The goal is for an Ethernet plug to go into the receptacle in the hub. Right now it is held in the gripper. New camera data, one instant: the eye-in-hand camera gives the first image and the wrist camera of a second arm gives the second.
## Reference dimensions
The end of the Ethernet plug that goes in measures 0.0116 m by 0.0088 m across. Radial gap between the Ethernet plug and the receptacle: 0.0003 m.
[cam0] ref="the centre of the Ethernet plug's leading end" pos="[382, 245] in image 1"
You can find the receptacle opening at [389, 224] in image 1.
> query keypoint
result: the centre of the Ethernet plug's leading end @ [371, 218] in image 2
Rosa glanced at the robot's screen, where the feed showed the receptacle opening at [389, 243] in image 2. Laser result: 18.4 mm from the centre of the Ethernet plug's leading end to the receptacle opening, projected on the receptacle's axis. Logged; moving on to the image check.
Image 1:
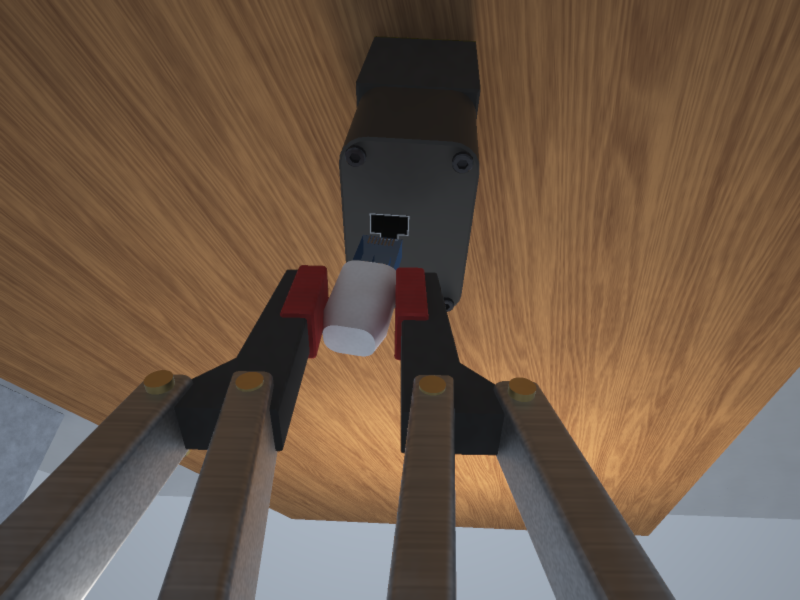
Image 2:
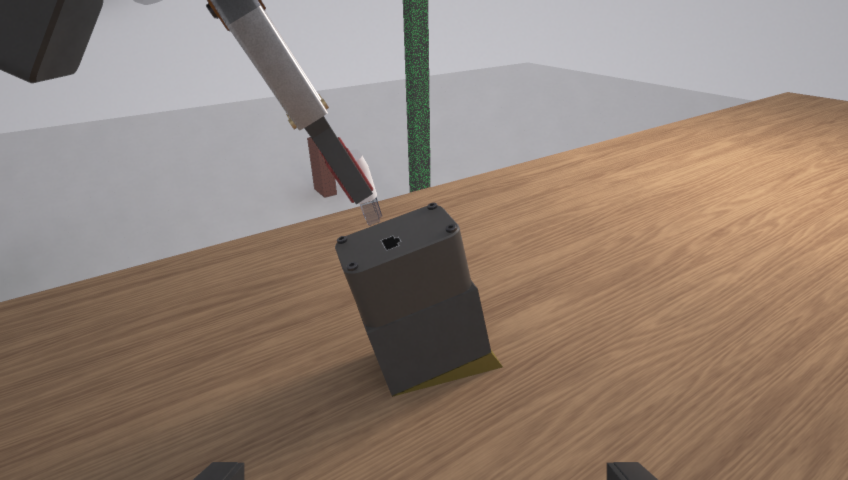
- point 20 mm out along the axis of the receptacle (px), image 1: [382, 263]
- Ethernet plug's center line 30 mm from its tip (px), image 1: [357, 316]
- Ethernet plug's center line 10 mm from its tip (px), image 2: [366, 203]
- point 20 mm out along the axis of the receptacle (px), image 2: [380, 212]
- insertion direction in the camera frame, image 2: [0.22, 0.82, 0.53]
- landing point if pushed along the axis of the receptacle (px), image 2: [381, 246]
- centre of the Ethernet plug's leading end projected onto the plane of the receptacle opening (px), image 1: [389, 211]
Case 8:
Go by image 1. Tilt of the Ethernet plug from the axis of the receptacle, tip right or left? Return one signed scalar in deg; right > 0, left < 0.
6
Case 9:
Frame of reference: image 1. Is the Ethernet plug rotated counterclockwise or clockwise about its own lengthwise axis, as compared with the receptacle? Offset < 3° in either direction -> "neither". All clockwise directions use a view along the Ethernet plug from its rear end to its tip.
neither
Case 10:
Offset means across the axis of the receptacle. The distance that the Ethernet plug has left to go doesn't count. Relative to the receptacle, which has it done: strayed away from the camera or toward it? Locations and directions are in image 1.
toward
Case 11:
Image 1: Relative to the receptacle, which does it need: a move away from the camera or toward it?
away
